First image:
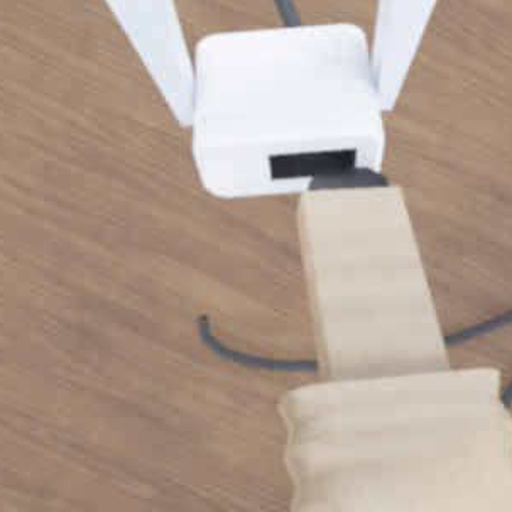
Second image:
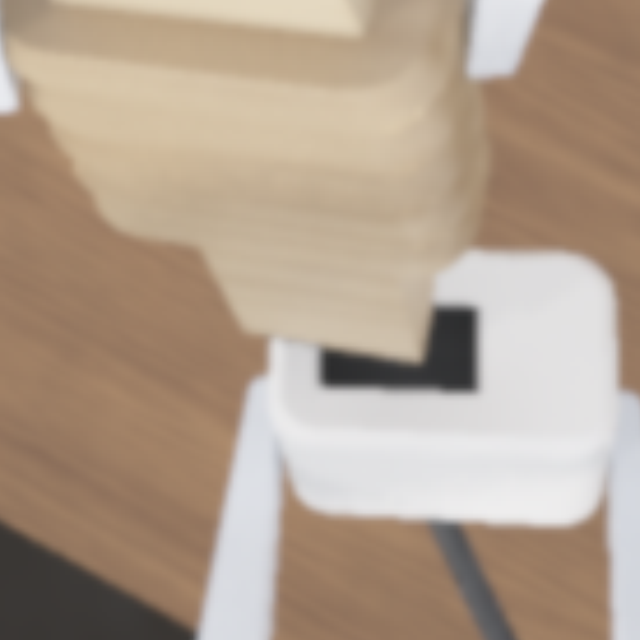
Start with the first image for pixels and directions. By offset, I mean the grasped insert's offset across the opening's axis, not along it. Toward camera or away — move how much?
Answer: 1.7 mm toward the camera.
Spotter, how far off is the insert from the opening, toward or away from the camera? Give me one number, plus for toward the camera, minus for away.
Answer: -1.7 mm
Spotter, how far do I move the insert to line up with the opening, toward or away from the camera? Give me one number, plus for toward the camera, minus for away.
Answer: +1.7 mm
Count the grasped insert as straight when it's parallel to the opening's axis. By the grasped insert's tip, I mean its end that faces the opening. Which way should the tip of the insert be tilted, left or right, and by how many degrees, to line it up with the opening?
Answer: Right, 4 degrees
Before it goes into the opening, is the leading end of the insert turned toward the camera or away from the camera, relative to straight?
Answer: away
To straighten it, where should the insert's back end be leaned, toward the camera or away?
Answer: It should be leaned away from the camera.
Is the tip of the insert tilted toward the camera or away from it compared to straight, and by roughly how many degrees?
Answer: Away from the camera, 2°
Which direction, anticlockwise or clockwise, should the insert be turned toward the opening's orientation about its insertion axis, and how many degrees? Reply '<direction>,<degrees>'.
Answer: anticlockwise,9
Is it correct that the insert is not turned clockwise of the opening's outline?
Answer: No
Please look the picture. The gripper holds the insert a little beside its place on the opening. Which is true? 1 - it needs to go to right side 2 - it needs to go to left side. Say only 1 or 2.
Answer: 2
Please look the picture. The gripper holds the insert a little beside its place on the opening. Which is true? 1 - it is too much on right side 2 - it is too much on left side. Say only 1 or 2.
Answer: 1
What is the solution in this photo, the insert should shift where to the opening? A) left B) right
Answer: A
